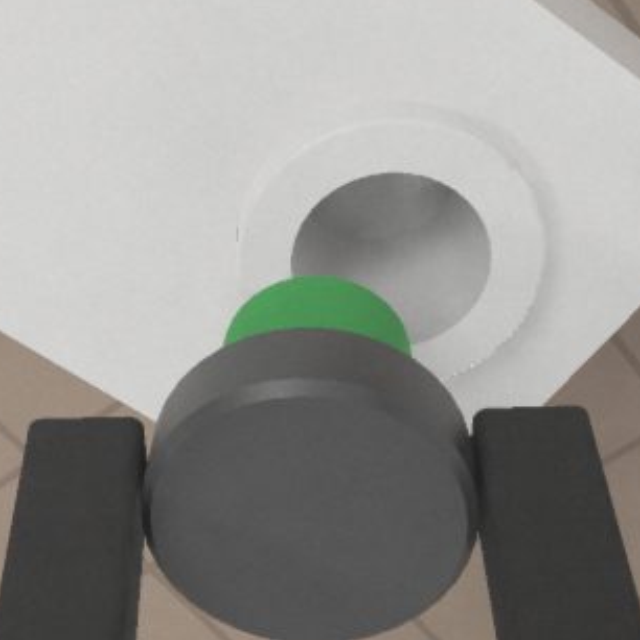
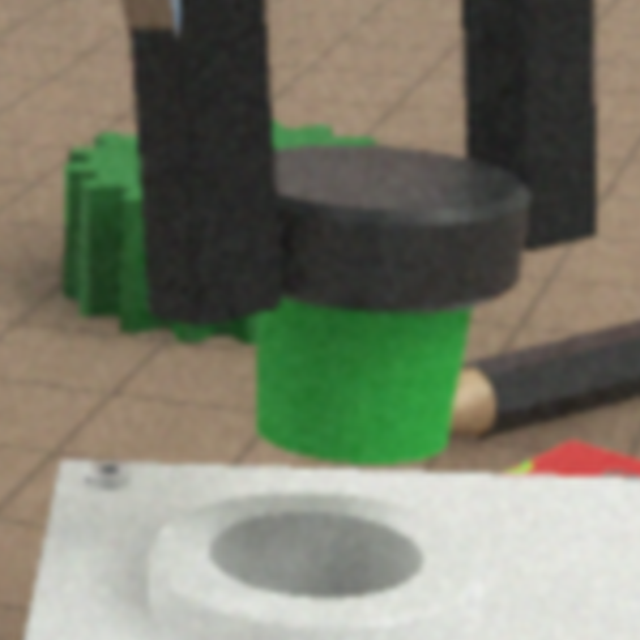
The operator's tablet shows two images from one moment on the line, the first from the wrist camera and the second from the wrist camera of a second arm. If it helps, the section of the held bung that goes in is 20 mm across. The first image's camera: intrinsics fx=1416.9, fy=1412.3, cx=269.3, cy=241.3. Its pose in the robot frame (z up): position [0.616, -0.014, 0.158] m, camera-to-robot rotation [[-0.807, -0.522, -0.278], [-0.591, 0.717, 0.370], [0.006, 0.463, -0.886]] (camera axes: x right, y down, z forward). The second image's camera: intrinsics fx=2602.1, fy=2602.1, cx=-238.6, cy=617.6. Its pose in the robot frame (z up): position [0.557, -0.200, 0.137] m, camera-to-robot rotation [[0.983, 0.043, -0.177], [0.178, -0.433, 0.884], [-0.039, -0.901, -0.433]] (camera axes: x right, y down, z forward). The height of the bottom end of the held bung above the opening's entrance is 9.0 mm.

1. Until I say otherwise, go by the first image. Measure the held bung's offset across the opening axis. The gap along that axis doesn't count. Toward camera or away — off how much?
4.5 mm away from the camera.
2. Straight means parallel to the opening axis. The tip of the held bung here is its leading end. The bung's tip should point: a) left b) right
a
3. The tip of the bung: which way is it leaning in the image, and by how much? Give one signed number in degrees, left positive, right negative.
-4°
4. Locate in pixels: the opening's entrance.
x=391, y=263
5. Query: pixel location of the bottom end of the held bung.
x=316, y=356
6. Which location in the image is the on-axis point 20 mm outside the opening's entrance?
x=409, y=369
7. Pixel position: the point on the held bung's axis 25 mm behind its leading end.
x=308, y=522
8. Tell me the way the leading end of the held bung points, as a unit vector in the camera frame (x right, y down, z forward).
[0.06, -0.48, 0.88]
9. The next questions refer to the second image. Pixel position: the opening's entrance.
x=315, y=553
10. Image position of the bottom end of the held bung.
x=350, y=433
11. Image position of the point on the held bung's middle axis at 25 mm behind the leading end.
x=377, y=181
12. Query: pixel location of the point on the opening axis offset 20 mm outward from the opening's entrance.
x=327, y=358
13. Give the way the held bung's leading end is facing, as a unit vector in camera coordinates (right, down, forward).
[-0.01, 0.92, 0.39]
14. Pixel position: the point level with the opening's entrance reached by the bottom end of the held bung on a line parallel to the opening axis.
x=345, y=517
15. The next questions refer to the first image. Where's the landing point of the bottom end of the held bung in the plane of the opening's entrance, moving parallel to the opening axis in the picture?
x=313, y=310
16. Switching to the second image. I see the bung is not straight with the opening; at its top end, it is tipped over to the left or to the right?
It is tipped to the right.
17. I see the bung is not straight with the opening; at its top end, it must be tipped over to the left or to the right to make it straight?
It must be tipped to the left.
